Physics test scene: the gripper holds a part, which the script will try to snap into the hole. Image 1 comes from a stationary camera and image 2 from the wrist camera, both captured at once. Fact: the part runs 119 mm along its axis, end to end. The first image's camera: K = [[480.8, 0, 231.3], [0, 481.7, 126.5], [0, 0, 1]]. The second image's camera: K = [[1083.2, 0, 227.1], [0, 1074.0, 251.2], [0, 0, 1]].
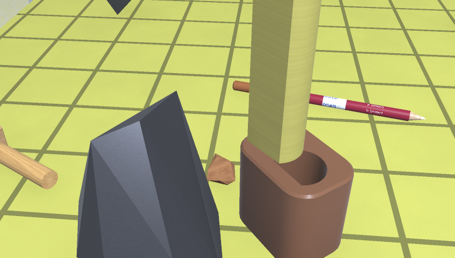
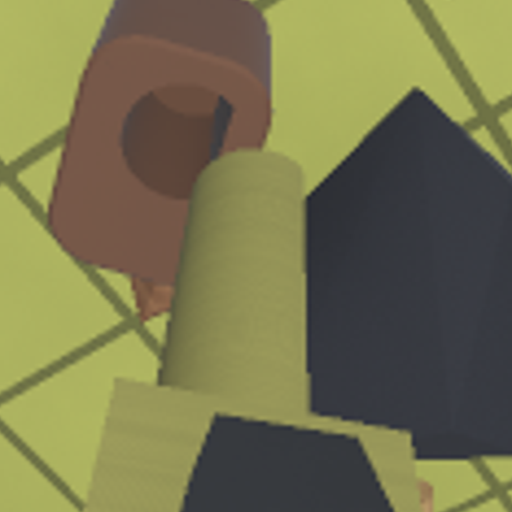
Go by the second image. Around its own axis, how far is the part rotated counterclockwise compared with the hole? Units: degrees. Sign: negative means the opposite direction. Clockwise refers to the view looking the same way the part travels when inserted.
6
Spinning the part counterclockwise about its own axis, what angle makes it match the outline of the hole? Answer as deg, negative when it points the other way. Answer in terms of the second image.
-6
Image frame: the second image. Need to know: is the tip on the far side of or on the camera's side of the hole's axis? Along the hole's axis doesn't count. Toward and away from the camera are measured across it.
far side
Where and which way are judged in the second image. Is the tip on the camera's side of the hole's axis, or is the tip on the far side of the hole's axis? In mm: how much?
far side, 4.0 mm
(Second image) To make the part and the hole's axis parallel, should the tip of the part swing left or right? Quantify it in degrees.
left, 1°
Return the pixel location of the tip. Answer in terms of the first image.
[274, 145]
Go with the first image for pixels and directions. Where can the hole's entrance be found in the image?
[299, 166]
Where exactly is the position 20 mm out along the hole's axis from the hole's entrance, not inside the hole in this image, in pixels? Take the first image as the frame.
[303, 132]
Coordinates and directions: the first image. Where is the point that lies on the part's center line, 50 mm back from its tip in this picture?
[283, 38]
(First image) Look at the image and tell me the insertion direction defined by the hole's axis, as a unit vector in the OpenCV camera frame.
[0.00, 0.81, 0.58]
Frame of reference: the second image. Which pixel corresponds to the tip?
[254, 207]
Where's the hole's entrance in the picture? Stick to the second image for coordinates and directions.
[184, 143]
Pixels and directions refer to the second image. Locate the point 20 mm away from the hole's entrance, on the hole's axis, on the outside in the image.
[177, 185]
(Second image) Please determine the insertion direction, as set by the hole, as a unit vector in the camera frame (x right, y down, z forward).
[0.03, -0.49, 0.87]
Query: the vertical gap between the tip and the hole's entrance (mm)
18.5 mm
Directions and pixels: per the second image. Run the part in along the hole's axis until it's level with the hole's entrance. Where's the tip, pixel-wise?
[255, 167]
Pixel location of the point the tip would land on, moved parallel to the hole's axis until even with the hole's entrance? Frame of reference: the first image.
[272, 177]
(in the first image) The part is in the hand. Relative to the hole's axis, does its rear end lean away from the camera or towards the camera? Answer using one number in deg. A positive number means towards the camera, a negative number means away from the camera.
-1
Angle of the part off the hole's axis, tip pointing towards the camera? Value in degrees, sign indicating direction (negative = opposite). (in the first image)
1
